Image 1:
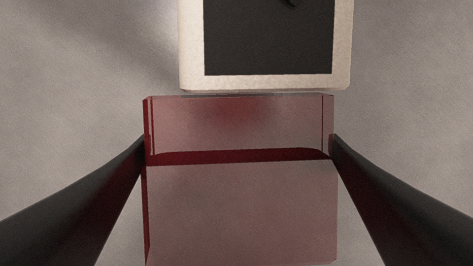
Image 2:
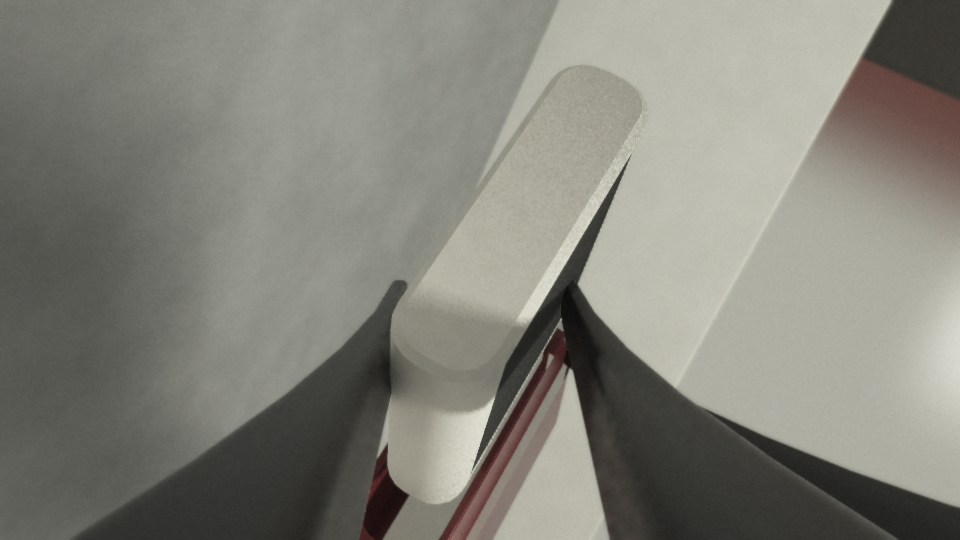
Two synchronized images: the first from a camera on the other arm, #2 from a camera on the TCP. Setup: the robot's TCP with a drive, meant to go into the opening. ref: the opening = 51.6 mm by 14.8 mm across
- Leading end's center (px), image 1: [264, 89]
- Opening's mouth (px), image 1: [237, 95]
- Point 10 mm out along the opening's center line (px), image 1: [236, 61]
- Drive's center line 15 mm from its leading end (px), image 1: [265, 38]
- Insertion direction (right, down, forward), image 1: [0.02, 0.99, 0.15]
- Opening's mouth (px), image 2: [461, 417]
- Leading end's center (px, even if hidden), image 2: [484, 375]
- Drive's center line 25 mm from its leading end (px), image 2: [499, 317]
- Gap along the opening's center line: 0.2 cm
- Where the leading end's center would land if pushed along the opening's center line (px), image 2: [483, 379]
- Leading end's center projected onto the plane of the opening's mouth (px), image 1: [264, 94]

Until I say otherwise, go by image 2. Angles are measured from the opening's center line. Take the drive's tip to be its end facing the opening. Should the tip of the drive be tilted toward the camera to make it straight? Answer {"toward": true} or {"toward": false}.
{"toward": true}

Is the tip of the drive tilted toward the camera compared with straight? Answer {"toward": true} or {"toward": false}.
{"toward": false}

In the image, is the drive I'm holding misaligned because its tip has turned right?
No

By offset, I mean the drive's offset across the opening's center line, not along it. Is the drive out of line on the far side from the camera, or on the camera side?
On the far side from the camera, 7 mm.

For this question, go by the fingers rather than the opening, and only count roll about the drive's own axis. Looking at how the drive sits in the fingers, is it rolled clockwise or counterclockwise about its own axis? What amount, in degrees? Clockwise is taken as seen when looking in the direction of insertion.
29.1 degrees clockwise

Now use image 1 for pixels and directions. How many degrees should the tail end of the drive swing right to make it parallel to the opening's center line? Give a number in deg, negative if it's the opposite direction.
-0.8

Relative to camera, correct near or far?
Near
